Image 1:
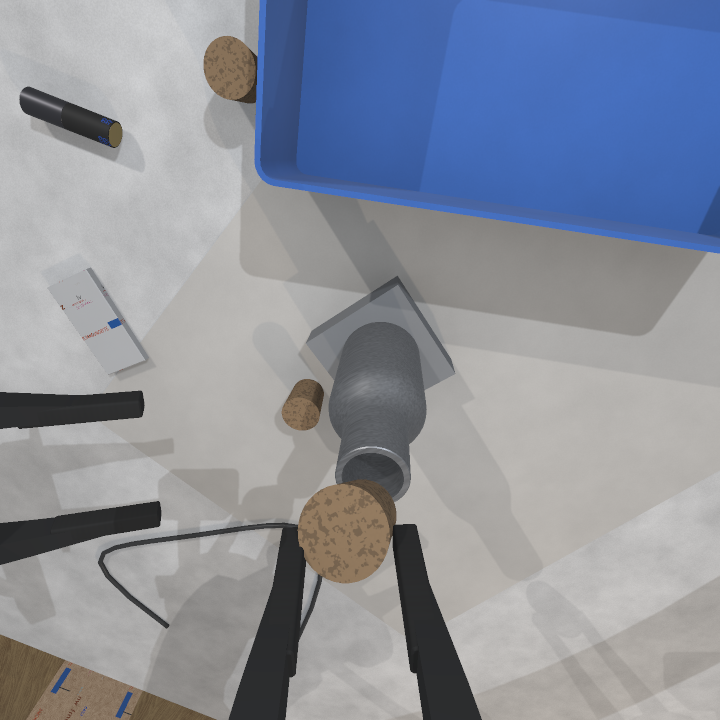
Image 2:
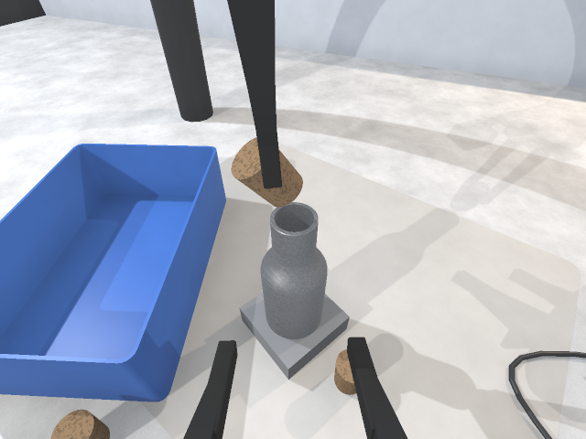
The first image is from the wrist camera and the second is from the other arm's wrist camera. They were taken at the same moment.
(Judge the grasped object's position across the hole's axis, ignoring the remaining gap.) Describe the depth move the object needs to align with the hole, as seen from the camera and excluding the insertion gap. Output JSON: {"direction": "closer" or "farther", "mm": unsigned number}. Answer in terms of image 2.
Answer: {"direction": "farther", "mm": 2.7}

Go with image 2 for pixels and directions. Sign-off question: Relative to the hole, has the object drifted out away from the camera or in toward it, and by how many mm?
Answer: In toward the camera, 2.7 mm

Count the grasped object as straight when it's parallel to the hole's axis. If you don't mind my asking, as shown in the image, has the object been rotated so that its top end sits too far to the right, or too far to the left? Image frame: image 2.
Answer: Its top end sits 33° too far to the left.

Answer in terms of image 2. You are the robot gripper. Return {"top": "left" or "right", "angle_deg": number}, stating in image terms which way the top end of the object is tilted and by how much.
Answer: {"top": "left", "angle_deg": 33}

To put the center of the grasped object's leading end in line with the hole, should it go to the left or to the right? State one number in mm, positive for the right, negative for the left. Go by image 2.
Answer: +4.9

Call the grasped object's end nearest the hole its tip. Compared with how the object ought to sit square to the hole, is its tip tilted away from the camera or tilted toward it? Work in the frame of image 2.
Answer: Away from the camera
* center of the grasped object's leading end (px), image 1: [362, 514]
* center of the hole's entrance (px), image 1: [372, 478]
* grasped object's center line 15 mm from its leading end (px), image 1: [353, 522]
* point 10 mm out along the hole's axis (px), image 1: [371, 496]
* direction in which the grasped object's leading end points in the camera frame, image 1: [0.21, 0.16, 0.96]
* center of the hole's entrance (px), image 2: [294, 217]
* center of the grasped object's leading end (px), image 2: [285, 189]
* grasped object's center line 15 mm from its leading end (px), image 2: [269, 174]
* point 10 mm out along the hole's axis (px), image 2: [294, 205]
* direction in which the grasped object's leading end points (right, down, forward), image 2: [0.54, 0.45, 0.71]
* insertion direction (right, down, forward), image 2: [0.00, 0.71, 0.71]
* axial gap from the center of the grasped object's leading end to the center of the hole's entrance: 24.5 mm
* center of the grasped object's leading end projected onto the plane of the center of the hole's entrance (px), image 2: [286, 220]
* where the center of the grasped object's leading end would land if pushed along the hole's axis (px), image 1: [366, 467]

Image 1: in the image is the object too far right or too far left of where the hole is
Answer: too far left
